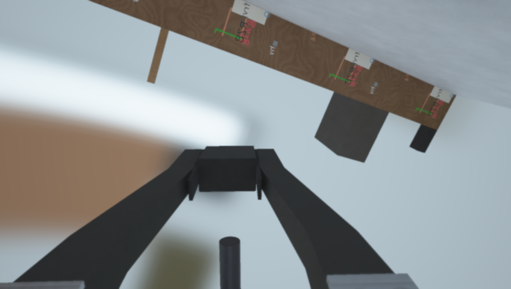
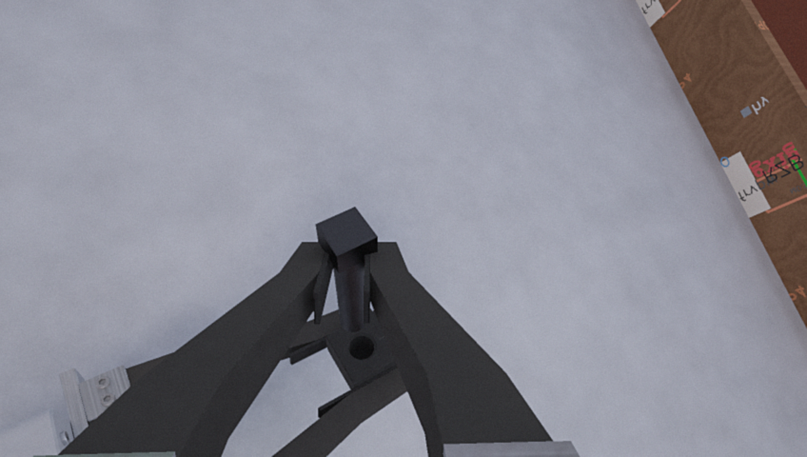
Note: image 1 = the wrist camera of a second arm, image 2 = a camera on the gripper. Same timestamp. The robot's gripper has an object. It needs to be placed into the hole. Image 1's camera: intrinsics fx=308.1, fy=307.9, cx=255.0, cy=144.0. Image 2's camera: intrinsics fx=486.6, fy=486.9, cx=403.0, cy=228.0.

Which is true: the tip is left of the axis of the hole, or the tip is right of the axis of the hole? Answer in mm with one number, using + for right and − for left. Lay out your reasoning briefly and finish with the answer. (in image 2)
Tip at [353, 319], hole at [361, 346]
Gap along the axis ≈ 28.9 mm
Pushed straight in, it lands at [355, 349]
Its miss has a component of 6.2 px left
Scale that way ≈ 2.23 px/mm
Offset = 6.2 / 2.23 = 2.8 mm
So: -2.8
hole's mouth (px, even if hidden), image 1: [228, 184]
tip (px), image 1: [229, 241]
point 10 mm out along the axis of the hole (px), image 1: [229, 203]
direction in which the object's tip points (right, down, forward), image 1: [0.00, -0.99, -0.17]
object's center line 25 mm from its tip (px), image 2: [350, 287]
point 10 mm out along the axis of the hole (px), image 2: [361, 336]
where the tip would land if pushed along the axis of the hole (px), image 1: [228, 186]
